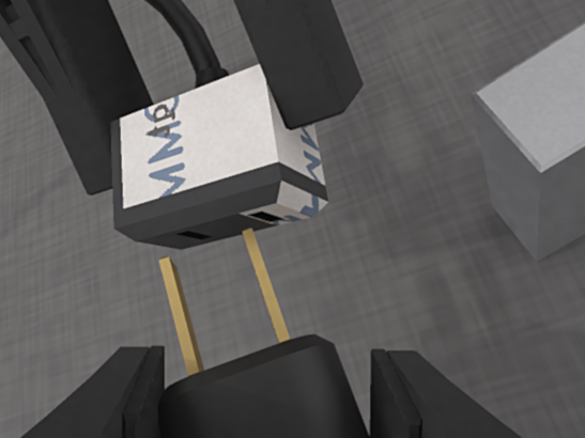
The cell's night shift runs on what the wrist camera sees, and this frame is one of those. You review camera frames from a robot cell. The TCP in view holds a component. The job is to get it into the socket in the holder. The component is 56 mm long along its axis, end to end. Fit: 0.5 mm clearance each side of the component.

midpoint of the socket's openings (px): (229, 226)
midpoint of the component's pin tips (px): (208, 247)
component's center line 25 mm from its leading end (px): (261, 427)
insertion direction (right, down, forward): [-0.12, -0.91, 0.40]
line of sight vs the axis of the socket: 77 degrees
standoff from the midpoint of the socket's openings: 2.6 mm
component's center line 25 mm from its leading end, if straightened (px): (226, 435)
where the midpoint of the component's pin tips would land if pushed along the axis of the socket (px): (206, 230)
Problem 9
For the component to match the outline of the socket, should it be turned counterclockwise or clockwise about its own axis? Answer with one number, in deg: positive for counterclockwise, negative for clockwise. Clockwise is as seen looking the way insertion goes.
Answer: 27
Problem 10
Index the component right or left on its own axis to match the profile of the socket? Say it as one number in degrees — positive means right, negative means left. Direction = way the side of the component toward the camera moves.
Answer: -27
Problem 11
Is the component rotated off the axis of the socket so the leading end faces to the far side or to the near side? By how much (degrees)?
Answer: far side, 6 degrees
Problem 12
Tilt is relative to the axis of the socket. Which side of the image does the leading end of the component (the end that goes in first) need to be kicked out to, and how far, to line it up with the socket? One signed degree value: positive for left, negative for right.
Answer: -11°
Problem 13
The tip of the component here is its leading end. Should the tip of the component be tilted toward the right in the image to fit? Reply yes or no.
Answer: yes
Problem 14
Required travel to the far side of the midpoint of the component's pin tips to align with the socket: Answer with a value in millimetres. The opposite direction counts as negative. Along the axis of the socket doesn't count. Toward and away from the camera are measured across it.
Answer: -0.9
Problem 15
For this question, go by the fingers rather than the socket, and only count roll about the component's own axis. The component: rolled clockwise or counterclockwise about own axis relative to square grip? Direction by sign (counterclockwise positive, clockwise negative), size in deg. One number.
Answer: 4
